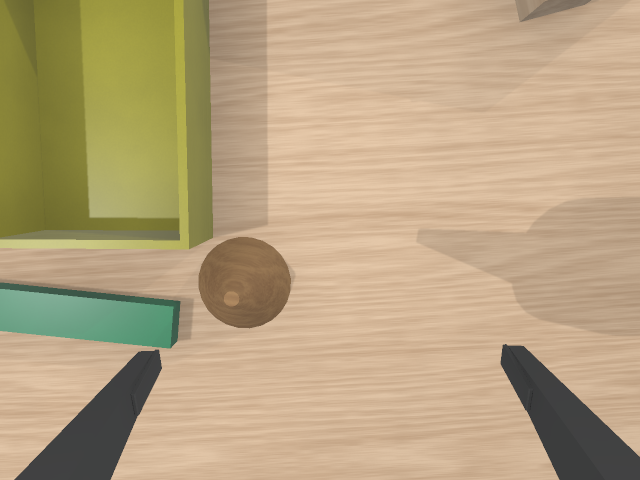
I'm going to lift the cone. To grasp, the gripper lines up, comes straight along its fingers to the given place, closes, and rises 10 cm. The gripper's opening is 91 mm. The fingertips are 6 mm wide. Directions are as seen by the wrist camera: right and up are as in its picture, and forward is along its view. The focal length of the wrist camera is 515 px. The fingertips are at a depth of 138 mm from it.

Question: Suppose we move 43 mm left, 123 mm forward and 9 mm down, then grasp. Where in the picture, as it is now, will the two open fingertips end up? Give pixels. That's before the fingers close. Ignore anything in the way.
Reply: (149, 320) and (329, 318)

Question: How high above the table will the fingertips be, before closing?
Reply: 21 mm

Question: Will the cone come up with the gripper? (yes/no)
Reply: no

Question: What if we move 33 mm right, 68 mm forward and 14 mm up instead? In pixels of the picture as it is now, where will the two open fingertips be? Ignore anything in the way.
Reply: (296, 285) and (524, 281)

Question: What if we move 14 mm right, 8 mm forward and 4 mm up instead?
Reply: (217, 338) and (538, 333)
